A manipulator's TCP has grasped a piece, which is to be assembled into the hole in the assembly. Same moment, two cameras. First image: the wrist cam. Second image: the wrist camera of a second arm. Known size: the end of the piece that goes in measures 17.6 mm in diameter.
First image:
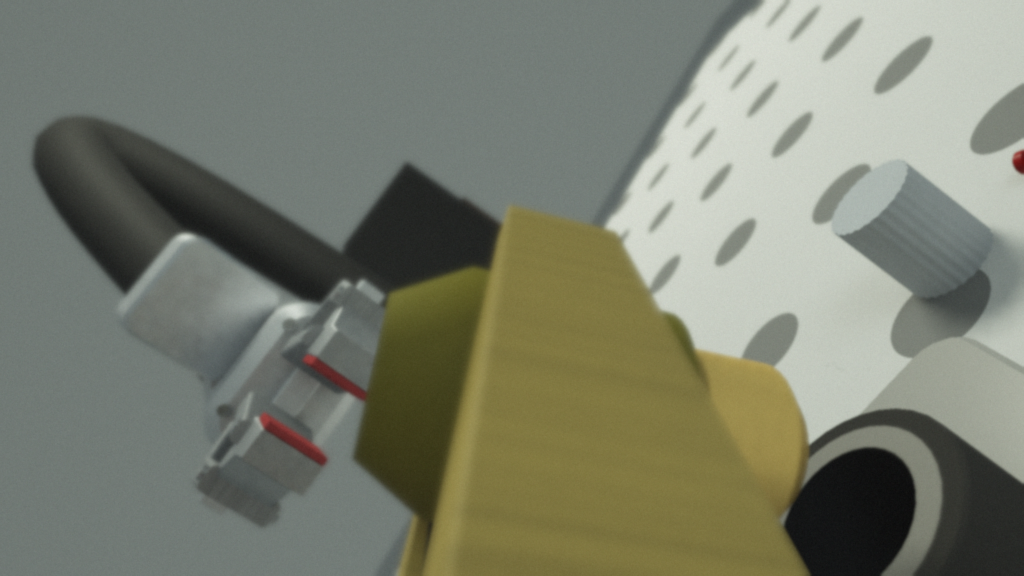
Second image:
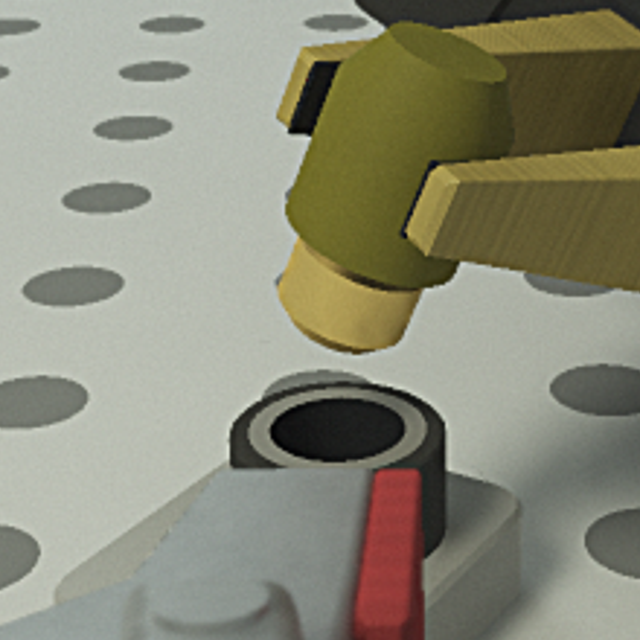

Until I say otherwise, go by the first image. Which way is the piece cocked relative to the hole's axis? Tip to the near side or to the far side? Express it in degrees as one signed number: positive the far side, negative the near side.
4
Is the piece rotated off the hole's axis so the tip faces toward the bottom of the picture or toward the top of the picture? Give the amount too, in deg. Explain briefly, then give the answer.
Tip at (771, 454)
30 mm back along its center line: (483, 397)
If it were straight, that would be at (529, 285)
The difference has a component of 116.5 px toward the bottom of the picture
At about 10.55 px/mm, that's 116.5 / 10.55 = 11.0 mm
Its tail end leans asin(11.0 / 30) = 22° that way, so its tip points toward the top of the picture
Answer: Up, 22 degrees
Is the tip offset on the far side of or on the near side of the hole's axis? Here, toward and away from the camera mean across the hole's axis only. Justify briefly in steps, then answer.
The first image: tip at (771, 454), hole at (842, 519)
The second image: tip at (334, 327), hole at (337, 429)
Let g be the gap along the axis, d the offset away from the first image's camera, and s the offset downward in the first image
s ≈ -1.4 mm
In the first image it looks 8.5 mm out along the axis: 0.8 g + 0.6 d + 0.01 s = 8.5
In the second image it looks 13.4 mm out along the axis: 0.88 g - 0.44 d - 0.17 s = 13.4
Solving: g = 13.2 mm, d = -3.5 mm
Answer: Near side
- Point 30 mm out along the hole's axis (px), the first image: (622, 367)
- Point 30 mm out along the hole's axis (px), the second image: (331, 218)
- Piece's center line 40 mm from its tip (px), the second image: (446, 55)
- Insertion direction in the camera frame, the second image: [0.00, 0.90, 0.43]
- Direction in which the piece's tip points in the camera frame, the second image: [-0.37, 0.82, 0.45]
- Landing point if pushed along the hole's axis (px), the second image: (336, 415)
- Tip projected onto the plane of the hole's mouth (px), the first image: (869, 522)
